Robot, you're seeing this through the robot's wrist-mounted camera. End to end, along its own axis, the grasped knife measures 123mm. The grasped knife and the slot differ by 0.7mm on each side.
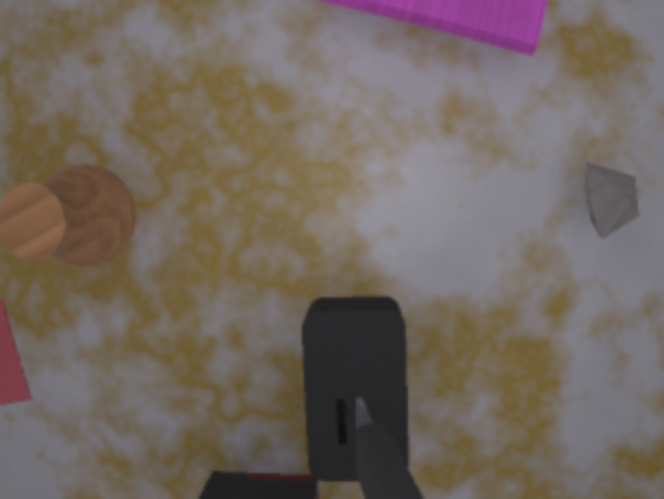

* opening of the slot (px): [341, 421]
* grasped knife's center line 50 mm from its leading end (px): [376, 461]
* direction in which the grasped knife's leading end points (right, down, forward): [-0.17, 0.06, 0.98]
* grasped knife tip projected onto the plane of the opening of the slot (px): [357, 412]
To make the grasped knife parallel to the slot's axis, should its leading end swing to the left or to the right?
right
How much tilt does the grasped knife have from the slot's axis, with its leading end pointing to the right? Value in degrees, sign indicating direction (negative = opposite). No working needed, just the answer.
-6.7
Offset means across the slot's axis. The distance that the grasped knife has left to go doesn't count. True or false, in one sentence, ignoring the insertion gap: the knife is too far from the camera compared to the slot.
False, it is not too far from the camera.
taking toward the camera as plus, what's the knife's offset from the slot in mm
+3.9 mm
